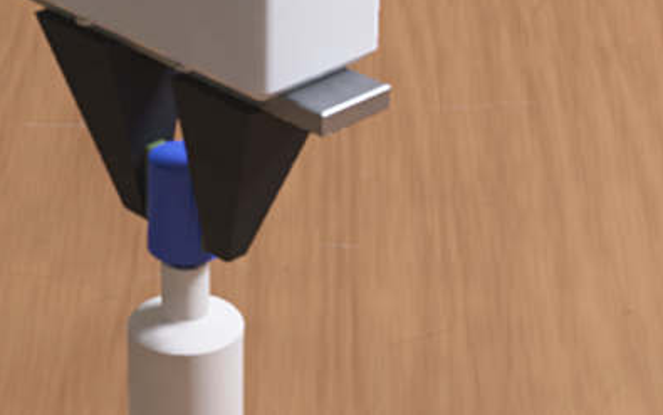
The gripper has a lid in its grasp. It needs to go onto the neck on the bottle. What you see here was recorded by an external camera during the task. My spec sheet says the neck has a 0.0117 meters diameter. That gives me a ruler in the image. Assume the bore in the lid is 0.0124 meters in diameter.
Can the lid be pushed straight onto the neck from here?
Yes. It's lined up and straight, so push it straight on.
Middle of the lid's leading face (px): [184, 247]
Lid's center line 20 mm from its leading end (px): [186, 173]
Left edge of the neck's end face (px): [160, 258]
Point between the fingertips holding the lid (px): [183, 233]
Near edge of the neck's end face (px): [184, 270]
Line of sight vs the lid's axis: 61°
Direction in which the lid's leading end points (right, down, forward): [-0.03, 0.91, 0.42]
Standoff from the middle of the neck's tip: 3.1 mm
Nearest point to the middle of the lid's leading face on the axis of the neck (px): [184, 247]
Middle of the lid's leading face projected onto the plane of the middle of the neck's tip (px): [184, 258]
